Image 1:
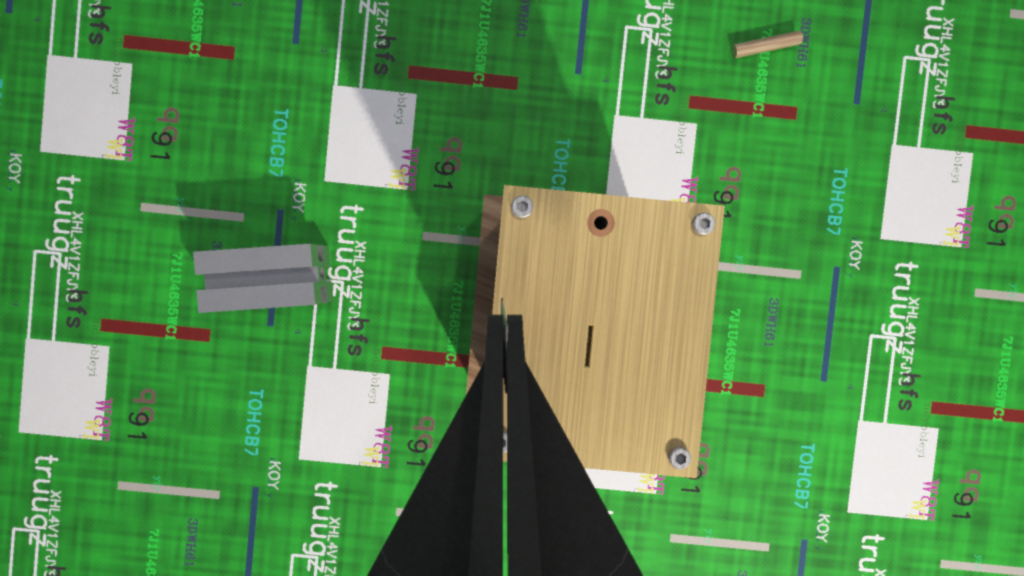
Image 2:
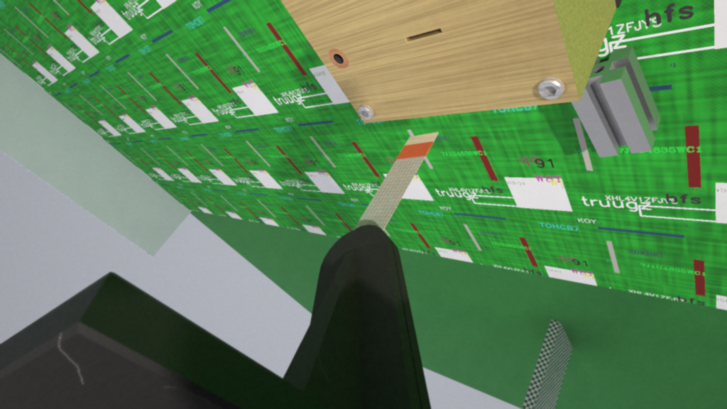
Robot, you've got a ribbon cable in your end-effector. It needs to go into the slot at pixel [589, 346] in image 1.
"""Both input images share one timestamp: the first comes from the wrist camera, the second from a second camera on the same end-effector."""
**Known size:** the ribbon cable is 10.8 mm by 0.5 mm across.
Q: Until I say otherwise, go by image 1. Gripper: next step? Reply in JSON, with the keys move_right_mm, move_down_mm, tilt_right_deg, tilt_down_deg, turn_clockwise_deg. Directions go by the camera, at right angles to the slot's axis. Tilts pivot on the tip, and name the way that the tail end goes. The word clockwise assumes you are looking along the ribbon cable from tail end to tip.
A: {"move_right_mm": 24.1, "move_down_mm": 8.8, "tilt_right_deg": -1, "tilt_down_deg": -2, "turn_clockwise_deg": 4}
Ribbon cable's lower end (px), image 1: x=501, y=317
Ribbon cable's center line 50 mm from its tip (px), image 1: x=505, y=353
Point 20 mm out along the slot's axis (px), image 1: x=600, y=356
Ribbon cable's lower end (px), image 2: x=423, y=135
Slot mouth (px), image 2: x=422, y=35
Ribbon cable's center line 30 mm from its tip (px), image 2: x=379, y=210
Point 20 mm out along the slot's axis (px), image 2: x=389, y=83
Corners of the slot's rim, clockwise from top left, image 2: x=405, y=38, x=439, y=29, x=441, y=32, x=407, y=42
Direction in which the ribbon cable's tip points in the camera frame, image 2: [0.47, -0.76, 0.46]
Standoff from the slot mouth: 12 mm
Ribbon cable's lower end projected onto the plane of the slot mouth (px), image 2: x=439, y=108
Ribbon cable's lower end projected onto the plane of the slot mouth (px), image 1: x=501, y=314

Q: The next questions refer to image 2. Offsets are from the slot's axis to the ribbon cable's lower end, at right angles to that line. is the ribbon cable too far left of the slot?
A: no
